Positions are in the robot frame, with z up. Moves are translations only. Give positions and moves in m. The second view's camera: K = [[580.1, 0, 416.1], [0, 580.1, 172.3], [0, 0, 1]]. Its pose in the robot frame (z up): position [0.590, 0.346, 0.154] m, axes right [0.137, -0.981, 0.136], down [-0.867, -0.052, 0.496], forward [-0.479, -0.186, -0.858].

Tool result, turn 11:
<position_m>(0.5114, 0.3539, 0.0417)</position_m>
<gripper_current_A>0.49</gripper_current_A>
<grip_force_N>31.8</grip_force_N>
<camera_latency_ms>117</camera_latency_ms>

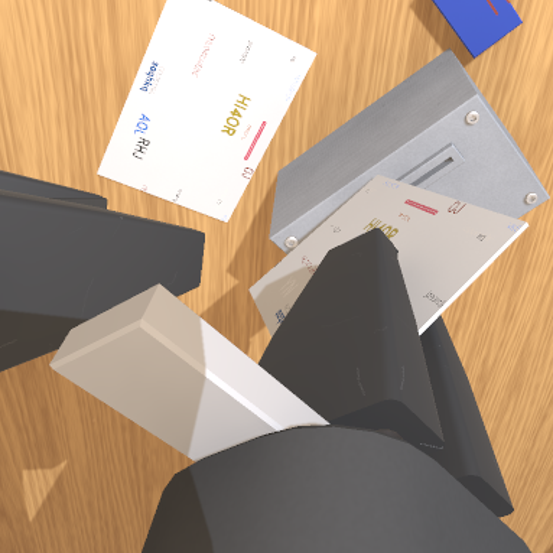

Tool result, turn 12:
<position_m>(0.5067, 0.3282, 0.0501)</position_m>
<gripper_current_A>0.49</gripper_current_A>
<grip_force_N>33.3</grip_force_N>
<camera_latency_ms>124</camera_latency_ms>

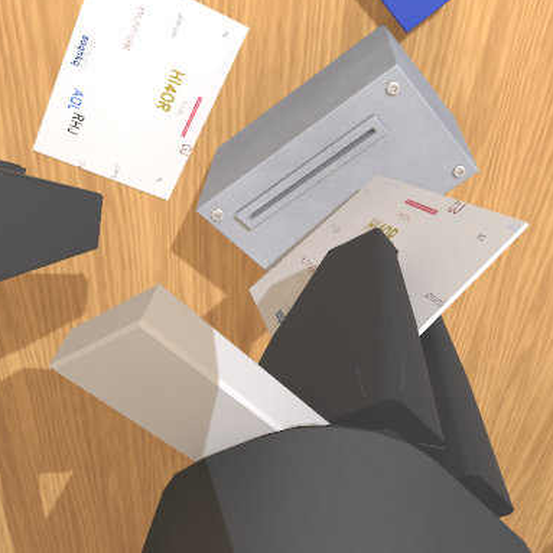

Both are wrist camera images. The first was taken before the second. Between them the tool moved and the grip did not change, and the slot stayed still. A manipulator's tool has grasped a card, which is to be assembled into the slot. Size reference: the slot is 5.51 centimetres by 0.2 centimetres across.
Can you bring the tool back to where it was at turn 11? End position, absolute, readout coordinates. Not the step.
(0.5114, 0.3539, 0.0417)
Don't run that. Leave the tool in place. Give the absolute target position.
(0.5067, 0.3282, 0.0501)
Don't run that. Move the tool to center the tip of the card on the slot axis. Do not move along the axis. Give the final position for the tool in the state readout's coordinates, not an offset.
(0.5153, 0.3309, 0.0501)
